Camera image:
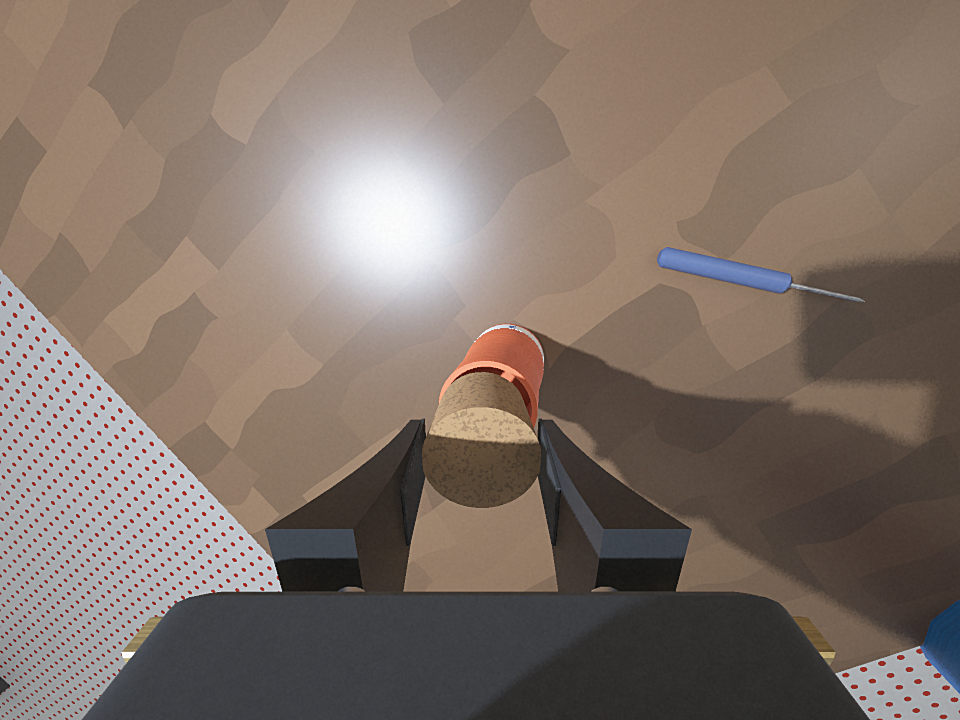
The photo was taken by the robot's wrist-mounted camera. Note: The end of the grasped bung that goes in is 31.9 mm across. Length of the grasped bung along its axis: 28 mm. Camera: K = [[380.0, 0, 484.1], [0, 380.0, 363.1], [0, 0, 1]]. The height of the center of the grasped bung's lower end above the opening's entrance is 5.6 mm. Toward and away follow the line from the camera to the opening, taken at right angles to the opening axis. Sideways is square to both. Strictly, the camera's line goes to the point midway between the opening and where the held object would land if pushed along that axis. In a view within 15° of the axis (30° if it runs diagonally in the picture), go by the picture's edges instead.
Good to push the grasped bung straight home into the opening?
Not yet. Swing the grasped bung's back end 11 degrees to the left and 3 degrees toward the viewer, pivoting on its leading end. Shift the grasped bung 1.4 mm to the right and 1.0 mm away from the viewer. Then push it straight in.
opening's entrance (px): (487, 409)
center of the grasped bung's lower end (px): (482, 411)
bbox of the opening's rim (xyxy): [444, 366, 531, 449]
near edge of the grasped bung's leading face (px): (497, 374)
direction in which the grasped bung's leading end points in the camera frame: [0.00, -0.37, 0.93]
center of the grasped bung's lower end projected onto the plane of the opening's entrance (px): (484, 405)
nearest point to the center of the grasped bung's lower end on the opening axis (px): (484, 415)
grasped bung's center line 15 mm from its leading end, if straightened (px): (474, 429)
